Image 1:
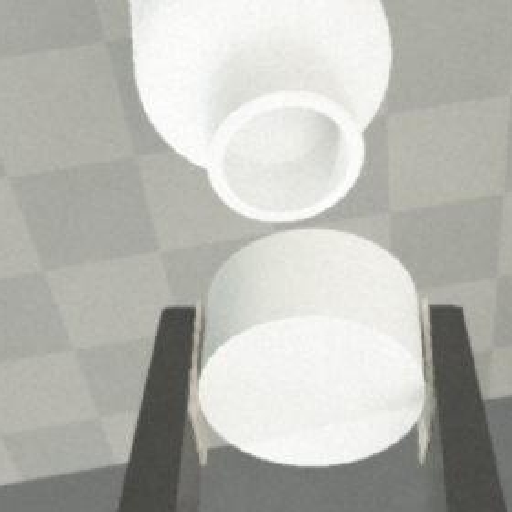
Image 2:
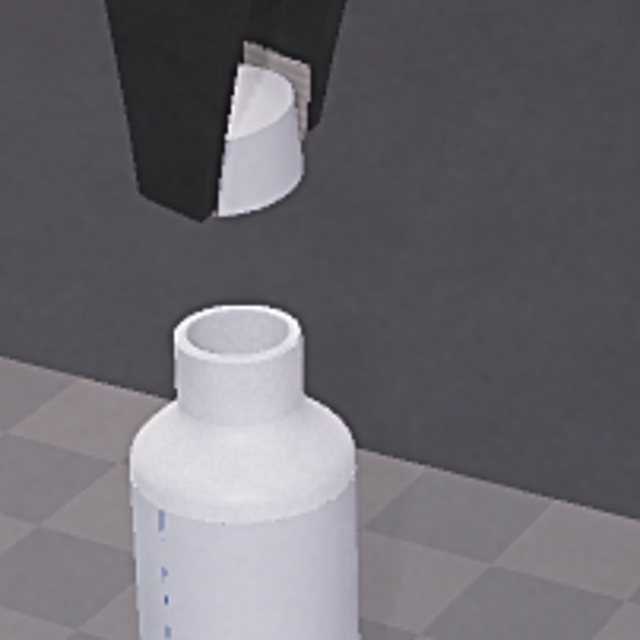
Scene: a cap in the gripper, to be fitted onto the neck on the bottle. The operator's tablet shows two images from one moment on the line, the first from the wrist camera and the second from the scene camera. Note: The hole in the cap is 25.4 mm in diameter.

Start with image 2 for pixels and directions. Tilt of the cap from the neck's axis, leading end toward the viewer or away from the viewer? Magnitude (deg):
7.1 degrees away

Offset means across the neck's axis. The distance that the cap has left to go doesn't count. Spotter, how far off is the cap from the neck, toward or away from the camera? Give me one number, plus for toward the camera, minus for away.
+1.0 mm

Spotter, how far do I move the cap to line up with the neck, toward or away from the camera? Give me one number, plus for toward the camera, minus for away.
-1.0 mm
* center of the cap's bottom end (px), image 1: (312, 308)
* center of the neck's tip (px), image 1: (286, 161)
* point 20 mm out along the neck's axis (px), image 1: (306, 245)
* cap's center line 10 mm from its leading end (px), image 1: (312, 362)
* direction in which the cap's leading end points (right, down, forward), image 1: [0.01, -0.74, 0.68]
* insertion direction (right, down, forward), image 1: [-0.15, -0.73, 0.67]
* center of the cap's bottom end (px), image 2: (228, 177)
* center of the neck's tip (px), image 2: (237, 331)
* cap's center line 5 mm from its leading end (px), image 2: (225, 154)
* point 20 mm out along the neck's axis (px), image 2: (234, 236)
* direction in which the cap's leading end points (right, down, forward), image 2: [0.12, 0.80, 0.58]
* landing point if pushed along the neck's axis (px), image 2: (235, 334)
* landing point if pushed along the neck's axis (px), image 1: (279, 163)

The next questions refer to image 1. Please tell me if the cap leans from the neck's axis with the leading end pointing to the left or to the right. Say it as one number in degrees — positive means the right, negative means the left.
8.9

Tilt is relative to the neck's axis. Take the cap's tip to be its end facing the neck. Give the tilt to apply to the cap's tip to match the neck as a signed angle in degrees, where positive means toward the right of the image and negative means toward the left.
-8.9°

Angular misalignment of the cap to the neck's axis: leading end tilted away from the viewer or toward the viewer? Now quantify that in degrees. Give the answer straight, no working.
1.8 degrees away

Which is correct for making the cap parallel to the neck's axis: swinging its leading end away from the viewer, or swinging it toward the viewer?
toward
